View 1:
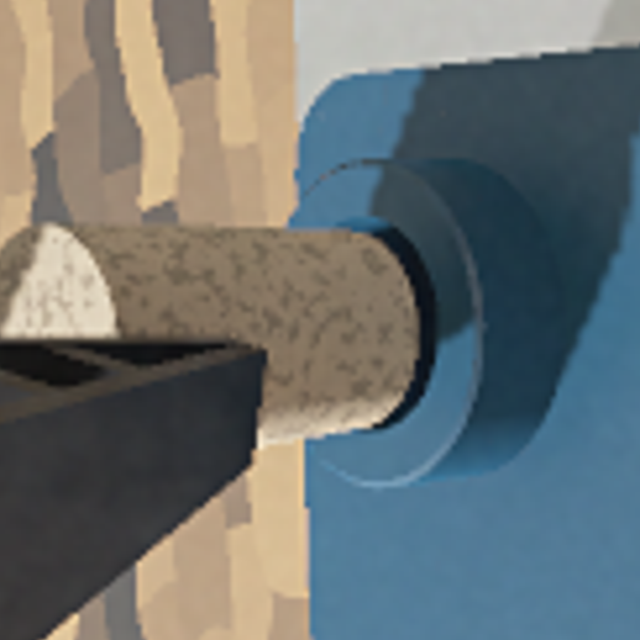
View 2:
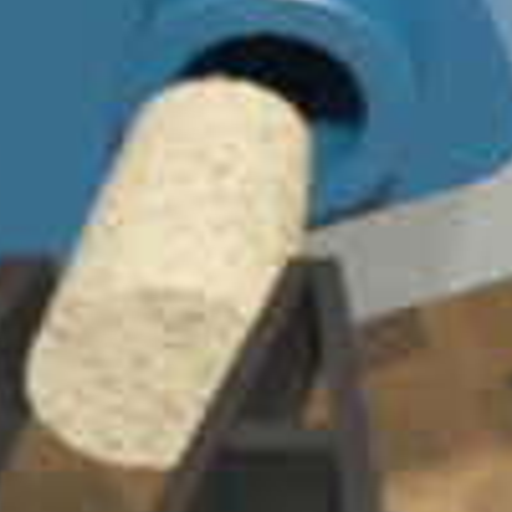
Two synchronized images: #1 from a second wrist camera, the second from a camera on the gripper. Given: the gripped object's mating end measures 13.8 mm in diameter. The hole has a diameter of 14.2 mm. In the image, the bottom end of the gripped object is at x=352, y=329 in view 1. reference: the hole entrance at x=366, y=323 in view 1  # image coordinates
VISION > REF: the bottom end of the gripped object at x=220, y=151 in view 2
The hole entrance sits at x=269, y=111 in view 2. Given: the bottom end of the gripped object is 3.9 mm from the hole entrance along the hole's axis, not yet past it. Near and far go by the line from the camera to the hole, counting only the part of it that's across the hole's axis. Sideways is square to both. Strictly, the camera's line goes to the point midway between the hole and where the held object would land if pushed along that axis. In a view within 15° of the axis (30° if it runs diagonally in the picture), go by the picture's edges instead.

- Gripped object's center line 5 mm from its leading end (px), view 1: x=292, y=333
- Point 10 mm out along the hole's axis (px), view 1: x=248, y=331
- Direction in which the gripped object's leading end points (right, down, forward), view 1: [0.72, 0.01, 0.69]
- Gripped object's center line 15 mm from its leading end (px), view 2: x=183, y=287
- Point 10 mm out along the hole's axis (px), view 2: x=249, y=192
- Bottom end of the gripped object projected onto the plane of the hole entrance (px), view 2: x=229, y=120
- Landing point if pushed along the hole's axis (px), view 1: x=396, y=325
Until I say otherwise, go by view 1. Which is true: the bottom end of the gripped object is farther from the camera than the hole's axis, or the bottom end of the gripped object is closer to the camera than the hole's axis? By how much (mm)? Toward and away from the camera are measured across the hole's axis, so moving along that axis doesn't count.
3 mm closer
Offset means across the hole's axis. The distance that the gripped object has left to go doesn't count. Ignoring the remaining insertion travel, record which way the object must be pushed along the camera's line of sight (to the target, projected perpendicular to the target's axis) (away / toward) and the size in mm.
Away, 3 mm
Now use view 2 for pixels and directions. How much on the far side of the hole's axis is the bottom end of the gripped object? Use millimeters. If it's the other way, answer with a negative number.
2
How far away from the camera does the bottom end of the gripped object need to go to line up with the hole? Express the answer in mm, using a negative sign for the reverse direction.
-2
